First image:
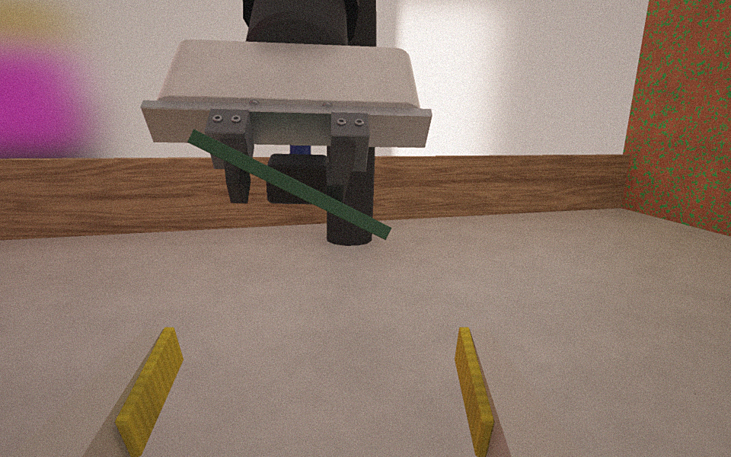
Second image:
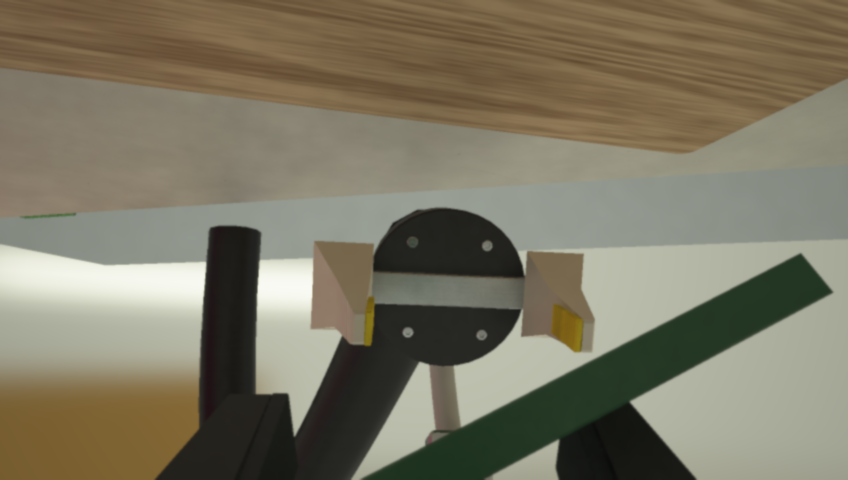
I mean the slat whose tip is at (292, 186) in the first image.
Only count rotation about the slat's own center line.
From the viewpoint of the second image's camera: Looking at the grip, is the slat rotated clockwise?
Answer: No
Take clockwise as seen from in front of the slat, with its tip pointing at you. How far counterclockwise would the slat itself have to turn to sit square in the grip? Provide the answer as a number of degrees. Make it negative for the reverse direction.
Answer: 25.9
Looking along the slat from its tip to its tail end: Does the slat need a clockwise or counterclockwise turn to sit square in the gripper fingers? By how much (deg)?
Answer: 25.9° counterclockwise
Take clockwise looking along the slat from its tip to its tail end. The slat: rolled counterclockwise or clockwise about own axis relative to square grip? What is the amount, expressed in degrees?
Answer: 25.9° clockwise
